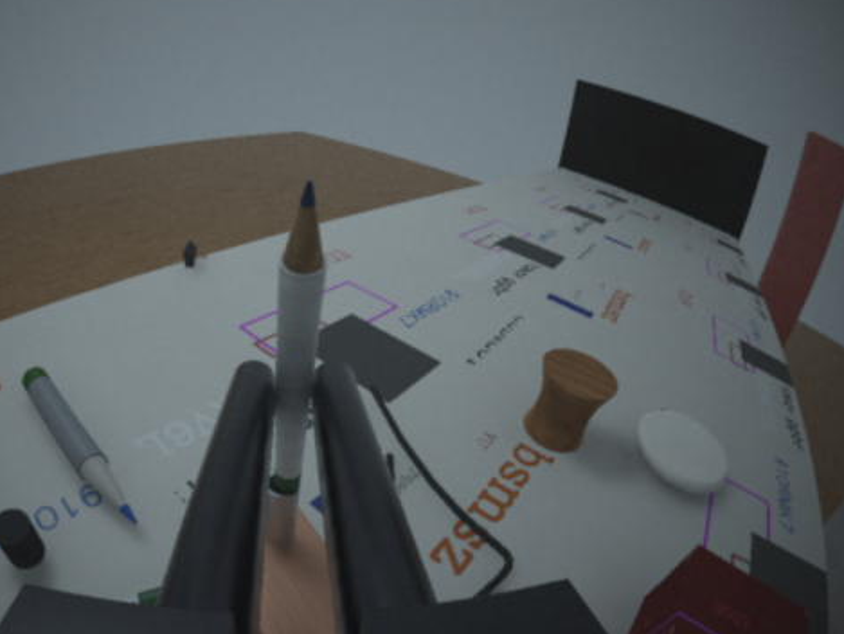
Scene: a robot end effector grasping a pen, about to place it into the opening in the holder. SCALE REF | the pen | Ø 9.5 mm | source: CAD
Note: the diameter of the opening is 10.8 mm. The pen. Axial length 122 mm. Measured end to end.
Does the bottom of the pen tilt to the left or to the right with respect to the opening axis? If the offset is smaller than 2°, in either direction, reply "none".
none
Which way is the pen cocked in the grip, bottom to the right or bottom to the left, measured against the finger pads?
Left
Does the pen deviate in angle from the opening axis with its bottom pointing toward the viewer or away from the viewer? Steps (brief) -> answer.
If it were straight, the pen would be seen about 39° from end-on
It's seen about 23° from end-on
Its top leans 39 - 23 = 16° toward the viewer, so its bottom points away from the viewer
Answer: Away
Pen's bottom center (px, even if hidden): [287, 480]
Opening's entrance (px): [282, 483]
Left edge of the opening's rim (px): [267, 482]
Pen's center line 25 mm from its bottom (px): [289, 450]
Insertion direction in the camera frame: [-0.11, 0.87, 0.48]
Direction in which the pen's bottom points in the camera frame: [-0.10, 0.70, 0.71]
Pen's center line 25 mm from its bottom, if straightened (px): [291, 433]
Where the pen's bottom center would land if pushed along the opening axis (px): [287, 482]
